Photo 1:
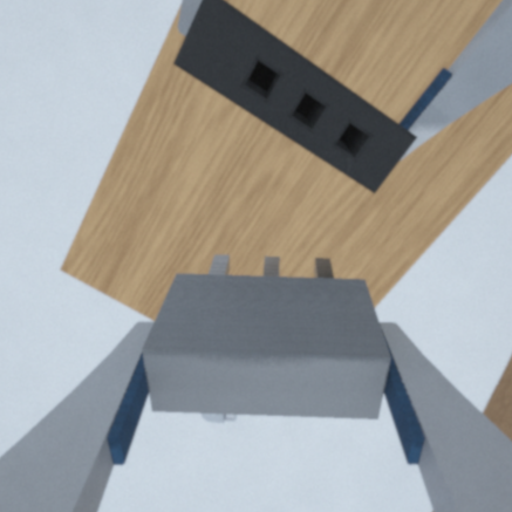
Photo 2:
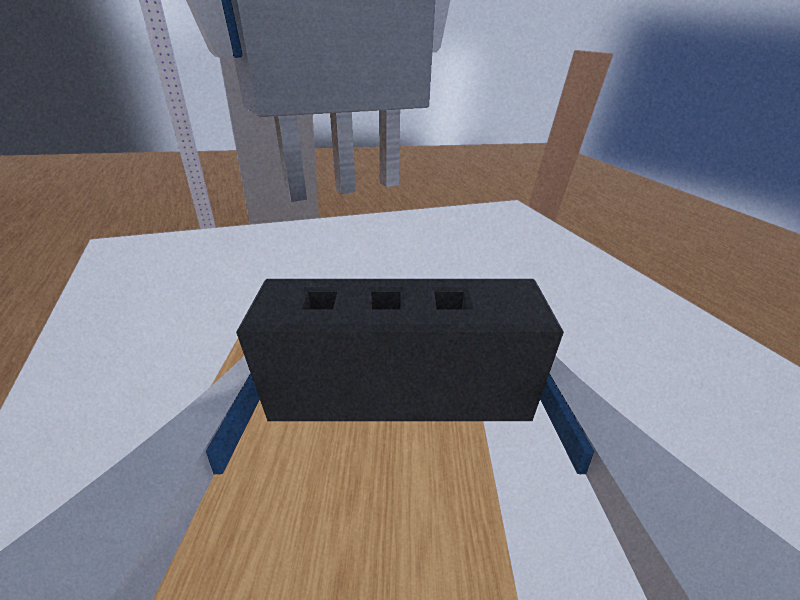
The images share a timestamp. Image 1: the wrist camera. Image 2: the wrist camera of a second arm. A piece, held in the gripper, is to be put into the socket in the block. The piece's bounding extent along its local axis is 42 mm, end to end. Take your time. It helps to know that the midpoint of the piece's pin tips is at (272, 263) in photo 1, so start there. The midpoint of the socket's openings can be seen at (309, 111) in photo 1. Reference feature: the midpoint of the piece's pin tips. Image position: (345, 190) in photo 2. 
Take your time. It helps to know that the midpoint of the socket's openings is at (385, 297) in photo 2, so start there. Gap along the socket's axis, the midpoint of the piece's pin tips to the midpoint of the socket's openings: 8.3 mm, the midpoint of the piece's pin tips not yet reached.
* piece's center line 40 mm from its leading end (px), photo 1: (265, 379)
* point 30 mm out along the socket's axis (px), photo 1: (325, 137)
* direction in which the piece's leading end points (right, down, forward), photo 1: [0.02, -0.49, 0.87]
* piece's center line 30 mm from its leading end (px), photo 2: (335, 37)
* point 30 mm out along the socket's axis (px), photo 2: (379, 115)
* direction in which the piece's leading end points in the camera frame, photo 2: [-0.02, 0.82, 0.57]
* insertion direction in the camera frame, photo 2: [0.00, 0.81, 0.59]
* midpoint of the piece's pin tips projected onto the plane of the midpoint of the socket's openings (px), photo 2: (348, 222)
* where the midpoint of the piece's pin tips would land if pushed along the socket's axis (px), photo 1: (271, 248)
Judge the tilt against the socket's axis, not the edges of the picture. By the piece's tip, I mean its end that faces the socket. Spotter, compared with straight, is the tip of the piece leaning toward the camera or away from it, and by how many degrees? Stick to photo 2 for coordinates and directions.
Toward the camera, 2°
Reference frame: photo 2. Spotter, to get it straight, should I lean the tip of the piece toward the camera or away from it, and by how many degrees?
Away from the camera, 2°
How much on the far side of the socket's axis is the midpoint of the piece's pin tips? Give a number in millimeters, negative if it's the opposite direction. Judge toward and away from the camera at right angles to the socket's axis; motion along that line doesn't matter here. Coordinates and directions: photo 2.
33.6
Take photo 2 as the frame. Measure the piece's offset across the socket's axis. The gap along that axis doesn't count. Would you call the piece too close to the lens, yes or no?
No
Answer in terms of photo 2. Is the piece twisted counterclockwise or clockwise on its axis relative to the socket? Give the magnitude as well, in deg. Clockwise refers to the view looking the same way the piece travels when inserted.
counterclockwise, 30°
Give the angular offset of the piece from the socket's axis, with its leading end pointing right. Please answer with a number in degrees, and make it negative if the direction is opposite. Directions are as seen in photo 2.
-1
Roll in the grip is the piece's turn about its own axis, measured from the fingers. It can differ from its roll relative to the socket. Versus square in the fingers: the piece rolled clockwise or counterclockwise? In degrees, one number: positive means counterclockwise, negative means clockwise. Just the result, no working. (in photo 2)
-1
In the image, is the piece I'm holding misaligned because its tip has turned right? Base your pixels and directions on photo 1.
Yes
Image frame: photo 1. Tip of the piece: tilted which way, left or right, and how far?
2° to the right
